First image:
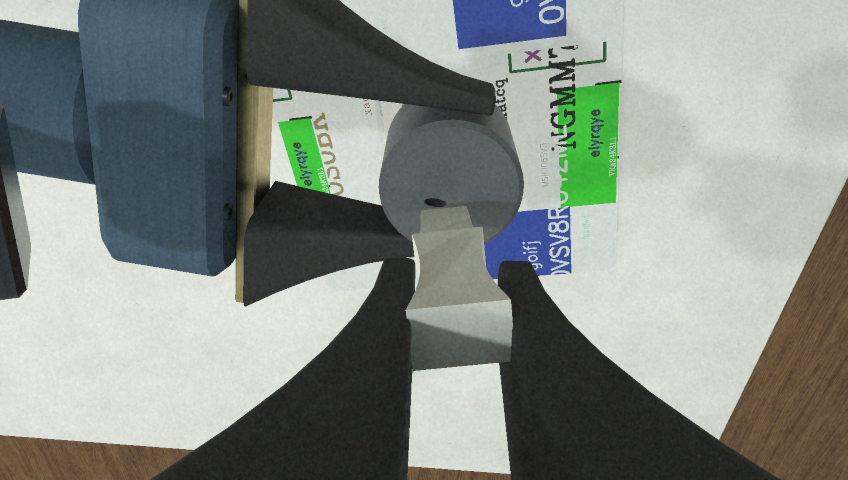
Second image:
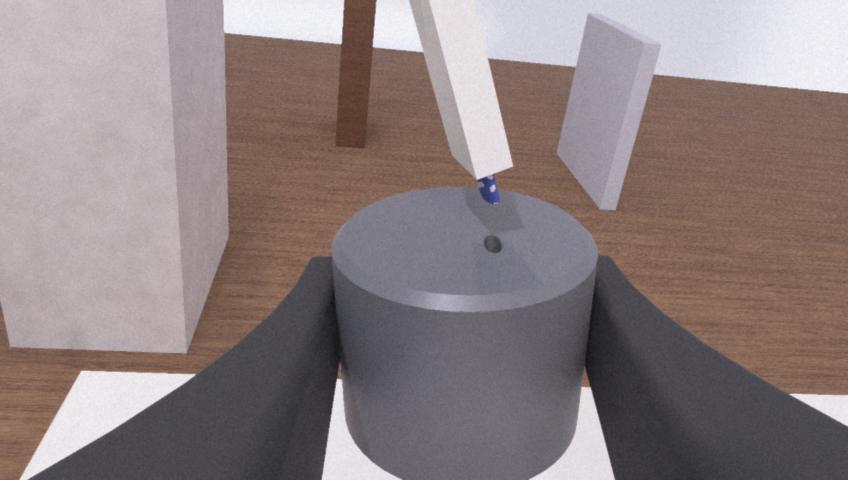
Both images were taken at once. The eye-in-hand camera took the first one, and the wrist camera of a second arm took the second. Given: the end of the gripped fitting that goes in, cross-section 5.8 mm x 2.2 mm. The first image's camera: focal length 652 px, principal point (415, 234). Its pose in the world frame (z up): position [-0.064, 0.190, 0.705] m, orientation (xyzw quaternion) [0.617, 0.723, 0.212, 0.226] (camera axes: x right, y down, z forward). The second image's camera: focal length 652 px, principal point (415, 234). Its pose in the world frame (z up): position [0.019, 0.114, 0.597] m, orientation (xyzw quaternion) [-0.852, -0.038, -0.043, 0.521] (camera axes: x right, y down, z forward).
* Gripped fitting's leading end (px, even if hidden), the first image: (443, 213)
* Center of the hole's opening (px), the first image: (435, 203)
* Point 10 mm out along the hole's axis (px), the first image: (435, 220)
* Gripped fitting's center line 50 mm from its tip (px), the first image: (451, 266)
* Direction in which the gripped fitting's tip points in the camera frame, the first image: [0.01, -0.23, 0.97]
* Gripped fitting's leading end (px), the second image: (490, 197)
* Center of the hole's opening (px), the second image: (492, 242)
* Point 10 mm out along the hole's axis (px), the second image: (495, 178)
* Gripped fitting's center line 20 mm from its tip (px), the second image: (455, 63)
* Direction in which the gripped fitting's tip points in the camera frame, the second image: [0.28, 0.86, 0.44]
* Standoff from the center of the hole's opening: 6.3 mm
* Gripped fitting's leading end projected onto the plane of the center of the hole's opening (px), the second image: (488, 236)
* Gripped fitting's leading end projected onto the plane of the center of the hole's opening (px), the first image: (443, 203)
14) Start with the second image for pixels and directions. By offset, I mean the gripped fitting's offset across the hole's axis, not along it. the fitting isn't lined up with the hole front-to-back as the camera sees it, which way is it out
back, away from the camera
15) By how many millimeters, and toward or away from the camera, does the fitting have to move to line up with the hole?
2.1 mm toward the camera.
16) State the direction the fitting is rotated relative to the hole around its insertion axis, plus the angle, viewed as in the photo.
counterclockwise, 15°
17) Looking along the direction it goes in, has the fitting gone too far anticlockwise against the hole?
Yes
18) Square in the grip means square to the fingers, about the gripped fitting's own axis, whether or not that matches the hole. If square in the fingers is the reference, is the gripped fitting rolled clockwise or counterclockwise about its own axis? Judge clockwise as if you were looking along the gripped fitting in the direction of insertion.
Counterclockwise
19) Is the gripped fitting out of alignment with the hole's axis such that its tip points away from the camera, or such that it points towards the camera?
Away
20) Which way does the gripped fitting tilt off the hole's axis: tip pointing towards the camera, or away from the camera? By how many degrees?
Away, 3°
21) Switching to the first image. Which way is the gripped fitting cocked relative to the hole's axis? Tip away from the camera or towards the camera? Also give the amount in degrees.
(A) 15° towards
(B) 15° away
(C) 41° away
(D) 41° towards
B
